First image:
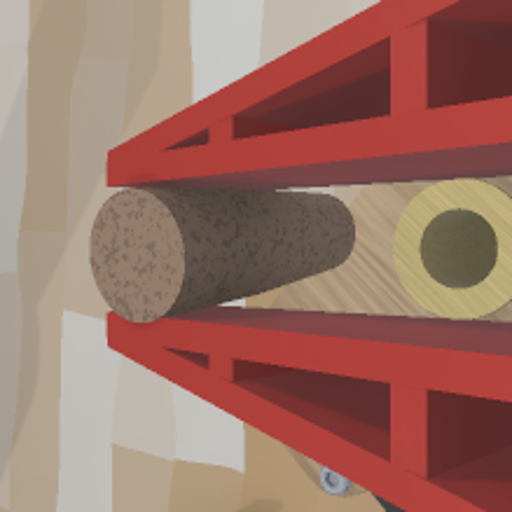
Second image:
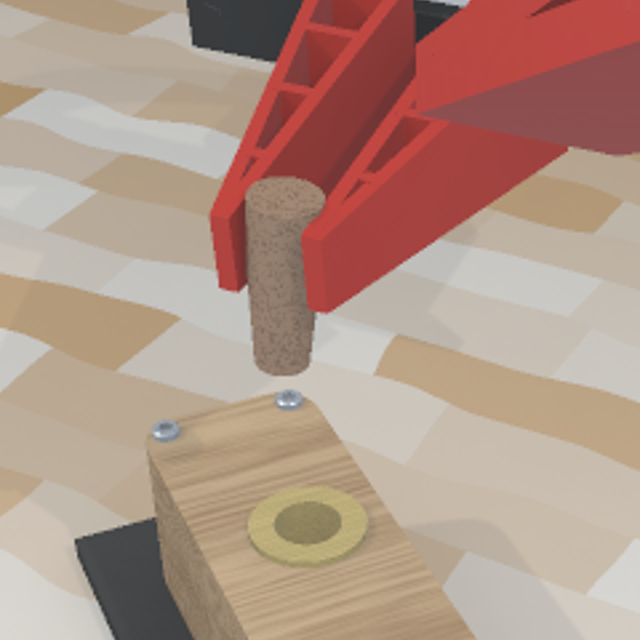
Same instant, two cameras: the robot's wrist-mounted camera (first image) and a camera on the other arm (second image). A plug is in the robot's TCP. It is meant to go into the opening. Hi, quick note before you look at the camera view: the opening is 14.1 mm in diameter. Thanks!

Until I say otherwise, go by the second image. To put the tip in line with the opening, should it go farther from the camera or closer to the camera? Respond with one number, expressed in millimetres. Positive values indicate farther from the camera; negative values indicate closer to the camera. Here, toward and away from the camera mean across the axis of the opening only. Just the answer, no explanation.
+0.4

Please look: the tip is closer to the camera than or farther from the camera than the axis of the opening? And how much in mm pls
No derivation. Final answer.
closer, 0.4 mm

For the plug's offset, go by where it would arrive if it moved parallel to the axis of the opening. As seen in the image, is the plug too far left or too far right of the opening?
Too far left

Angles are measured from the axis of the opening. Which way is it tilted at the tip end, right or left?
left

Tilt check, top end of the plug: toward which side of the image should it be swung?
Left

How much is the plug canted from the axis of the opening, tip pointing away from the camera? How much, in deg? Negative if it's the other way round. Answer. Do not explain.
+3

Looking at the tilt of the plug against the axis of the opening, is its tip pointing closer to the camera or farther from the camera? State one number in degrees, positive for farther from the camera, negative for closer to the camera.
+3
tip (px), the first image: (321, 231)
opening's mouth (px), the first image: (457, 248)
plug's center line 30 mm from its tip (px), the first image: (174, 250)
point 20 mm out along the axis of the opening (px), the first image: (405, 248)
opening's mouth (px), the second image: (307, 522)
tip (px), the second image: (282, 359)
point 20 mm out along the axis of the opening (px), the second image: (303, 446)
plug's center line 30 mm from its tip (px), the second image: (284, 226)
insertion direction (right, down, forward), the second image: [-0.05, 0.78, 0.63]
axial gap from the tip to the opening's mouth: 41.6 mm
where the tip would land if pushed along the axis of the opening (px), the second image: (294, 525)
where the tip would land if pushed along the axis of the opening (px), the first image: (448, 235)

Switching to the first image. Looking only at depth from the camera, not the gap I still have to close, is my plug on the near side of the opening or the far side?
It's on the far side.
